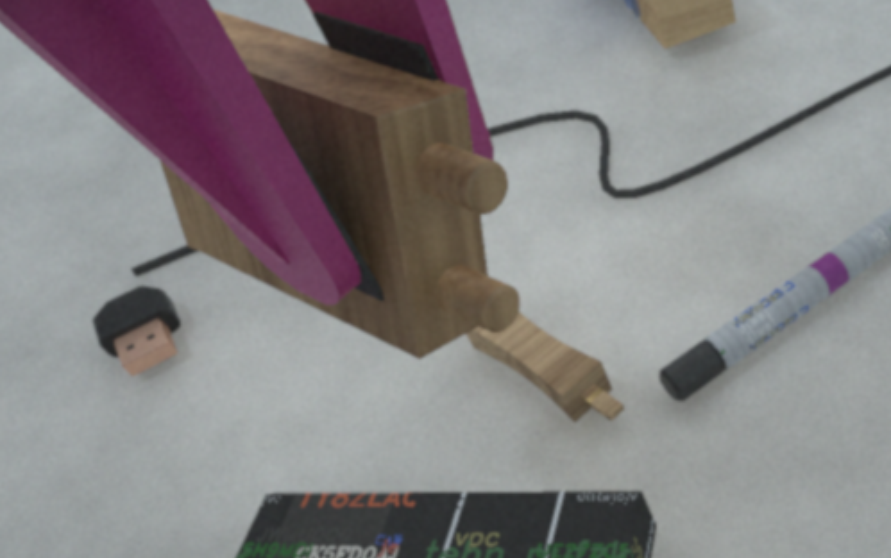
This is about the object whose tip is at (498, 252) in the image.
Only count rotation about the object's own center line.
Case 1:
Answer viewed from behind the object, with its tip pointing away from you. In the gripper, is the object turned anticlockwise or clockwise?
Anticlockwise
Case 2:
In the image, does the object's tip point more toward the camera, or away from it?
Toward
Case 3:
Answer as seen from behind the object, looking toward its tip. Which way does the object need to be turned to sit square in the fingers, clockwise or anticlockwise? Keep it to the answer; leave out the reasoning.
Clockwise
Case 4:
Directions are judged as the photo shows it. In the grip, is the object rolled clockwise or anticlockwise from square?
Clockwise
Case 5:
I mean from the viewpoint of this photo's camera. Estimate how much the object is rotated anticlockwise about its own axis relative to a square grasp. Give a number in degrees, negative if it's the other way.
-19
